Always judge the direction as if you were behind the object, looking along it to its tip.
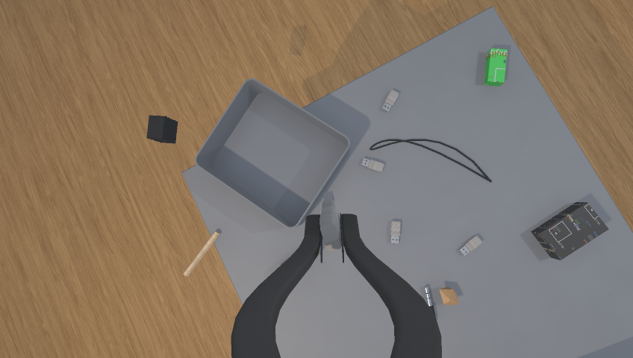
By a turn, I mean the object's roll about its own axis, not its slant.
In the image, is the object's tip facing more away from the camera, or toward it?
away
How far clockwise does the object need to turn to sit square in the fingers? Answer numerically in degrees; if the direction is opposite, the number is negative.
13
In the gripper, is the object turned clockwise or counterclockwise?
counterclockwise
